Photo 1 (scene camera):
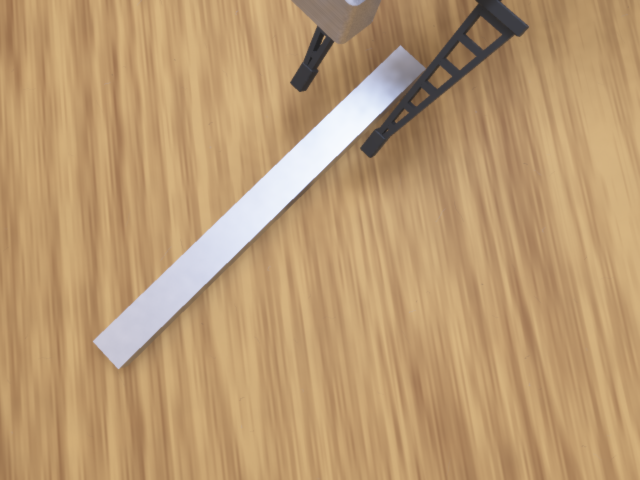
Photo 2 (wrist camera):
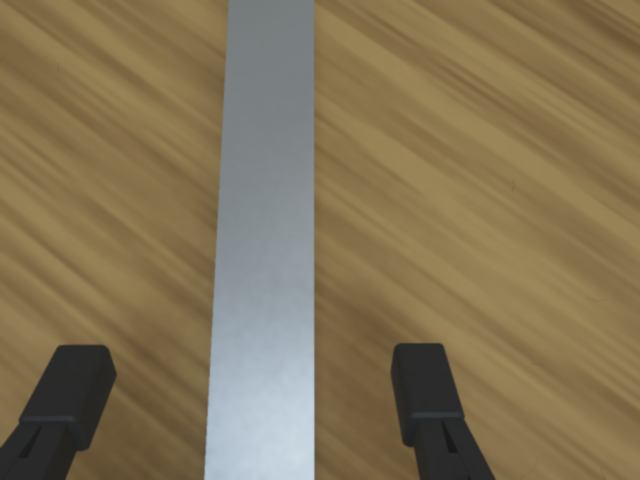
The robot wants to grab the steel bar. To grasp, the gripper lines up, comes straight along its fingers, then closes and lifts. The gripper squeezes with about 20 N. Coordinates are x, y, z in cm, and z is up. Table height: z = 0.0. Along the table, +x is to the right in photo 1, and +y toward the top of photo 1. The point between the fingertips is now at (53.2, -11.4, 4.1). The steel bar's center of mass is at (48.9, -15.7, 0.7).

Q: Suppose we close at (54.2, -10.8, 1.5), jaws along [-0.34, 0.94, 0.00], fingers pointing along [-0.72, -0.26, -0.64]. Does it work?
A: No
